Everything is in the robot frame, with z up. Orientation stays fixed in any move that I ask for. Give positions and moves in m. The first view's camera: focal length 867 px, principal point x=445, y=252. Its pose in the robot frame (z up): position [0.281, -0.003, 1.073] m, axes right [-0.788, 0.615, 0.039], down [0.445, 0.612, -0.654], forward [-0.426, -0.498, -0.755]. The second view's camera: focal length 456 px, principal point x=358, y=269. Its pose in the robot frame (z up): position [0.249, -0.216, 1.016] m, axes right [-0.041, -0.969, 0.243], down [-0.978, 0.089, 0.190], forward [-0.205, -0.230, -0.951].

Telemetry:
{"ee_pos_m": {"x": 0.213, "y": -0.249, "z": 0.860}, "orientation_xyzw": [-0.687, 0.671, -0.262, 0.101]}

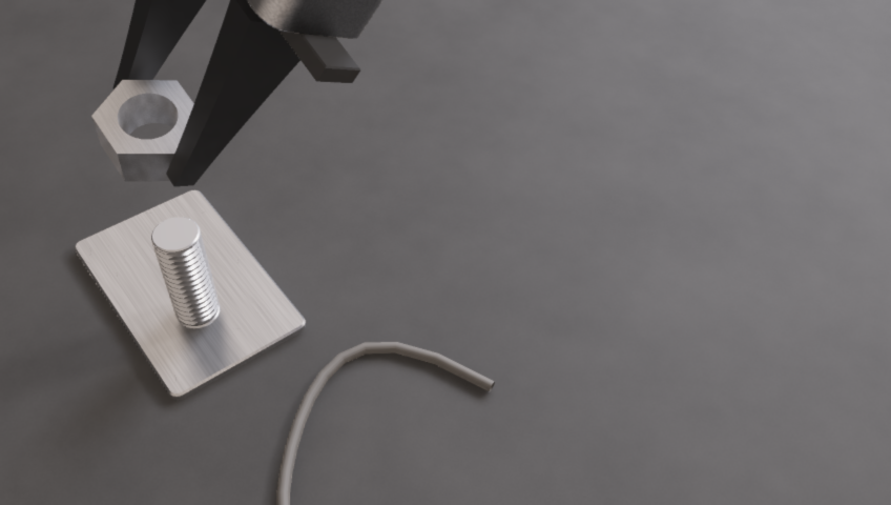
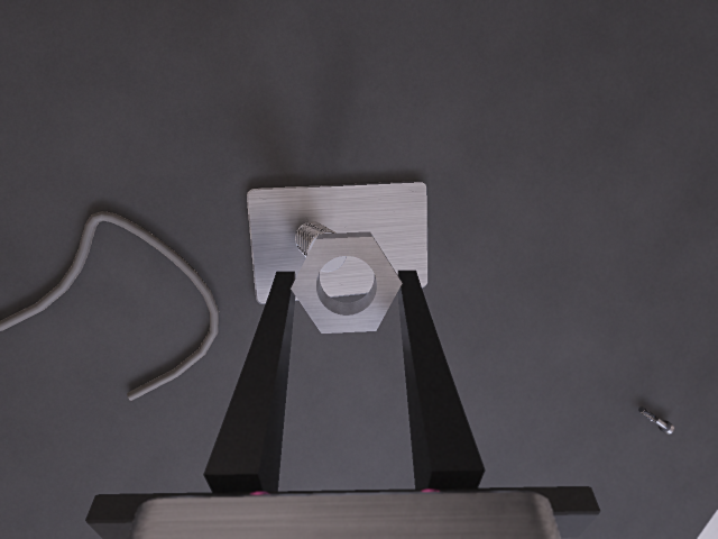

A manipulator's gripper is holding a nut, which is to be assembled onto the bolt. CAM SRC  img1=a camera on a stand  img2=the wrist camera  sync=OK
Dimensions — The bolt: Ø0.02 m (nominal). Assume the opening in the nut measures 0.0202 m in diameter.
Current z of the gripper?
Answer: 0.860 m

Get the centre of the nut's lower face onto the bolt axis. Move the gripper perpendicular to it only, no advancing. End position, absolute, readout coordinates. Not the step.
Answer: {"x": 0.214, "y": -0.251, "z": 0.860}

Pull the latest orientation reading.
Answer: [-0.687, 0.671, -0.262, 0.101]

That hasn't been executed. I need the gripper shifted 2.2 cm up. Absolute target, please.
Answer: {"x": 0.213, "y": -0.249, "z": 0.882}
